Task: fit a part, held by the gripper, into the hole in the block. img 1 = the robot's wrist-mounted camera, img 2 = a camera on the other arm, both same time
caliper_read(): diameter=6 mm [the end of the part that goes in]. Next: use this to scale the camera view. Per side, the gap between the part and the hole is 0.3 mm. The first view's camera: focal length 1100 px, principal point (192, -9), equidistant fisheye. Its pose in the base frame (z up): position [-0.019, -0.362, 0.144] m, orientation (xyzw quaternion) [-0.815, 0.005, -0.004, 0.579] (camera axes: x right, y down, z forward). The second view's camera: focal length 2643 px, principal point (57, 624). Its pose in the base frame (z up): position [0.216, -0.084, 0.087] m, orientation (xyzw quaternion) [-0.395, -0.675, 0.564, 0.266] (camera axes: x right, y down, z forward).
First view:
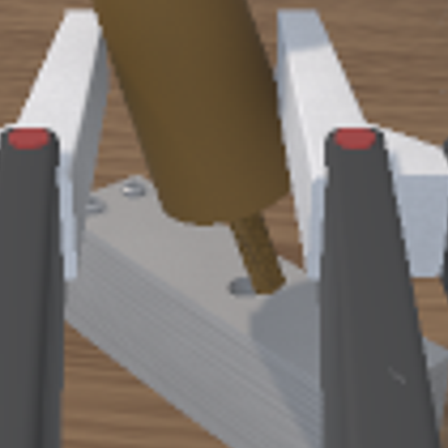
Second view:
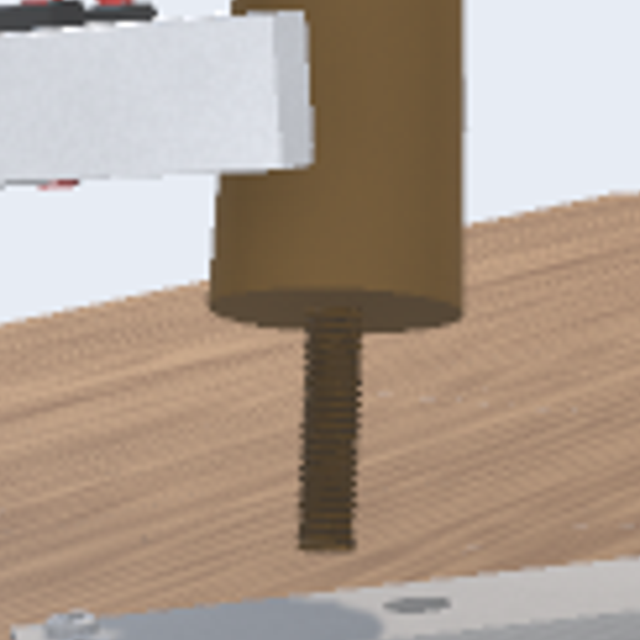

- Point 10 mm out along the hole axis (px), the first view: (246, 241)
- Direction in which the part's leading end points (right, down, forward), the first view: [0.30, 0.88, 0.36]
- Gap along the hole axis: 5.8 mm
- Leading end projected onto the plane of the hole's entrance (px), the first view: (268, 311)
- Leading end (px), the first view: (269, 284)
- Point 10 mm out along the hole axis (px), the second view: (412, 502)
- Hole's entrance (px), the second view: (418, 604)
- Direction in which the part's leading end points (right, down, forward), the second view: [-0.05, 1.00, -0.05]
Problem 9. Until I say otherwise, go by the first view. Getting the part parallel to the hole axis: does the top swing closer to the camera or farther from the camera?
Farther
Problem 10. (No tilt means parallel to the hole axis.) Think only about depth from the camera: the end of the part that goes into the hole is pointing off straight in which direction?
Away from the camera
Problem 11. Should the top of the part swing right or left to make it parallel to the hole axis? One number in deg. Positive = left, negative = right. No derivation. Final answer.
-17
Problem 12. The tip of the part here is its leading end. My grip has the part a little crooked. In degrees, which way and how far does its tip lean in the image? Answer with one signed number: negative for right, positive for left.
-17°
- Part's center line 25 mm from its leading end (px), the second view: (336, 291)
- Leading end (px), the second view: (325, 550)
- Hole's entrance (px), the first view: (245, 287)
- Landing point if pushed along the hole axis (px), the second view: (329, 609)
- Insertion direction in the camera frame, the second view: [0.09, 0.97, 0.22]
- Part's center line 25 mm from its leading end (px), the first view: (228, 169)
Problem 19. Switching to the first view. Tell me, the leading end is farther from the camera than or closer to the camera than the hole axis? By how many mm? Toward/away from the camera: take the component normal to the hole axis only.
7.4 mm closer
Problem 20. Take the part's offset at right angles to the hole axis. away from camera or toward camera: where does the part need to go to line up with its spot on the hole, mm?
away from camera, 7.4 mm
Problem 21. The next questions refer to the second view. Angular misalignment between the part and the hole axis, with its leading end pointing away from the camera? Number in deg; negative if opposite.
-17
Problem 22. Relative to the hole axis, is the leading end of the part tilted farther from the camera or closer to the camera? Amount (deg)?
17° closer
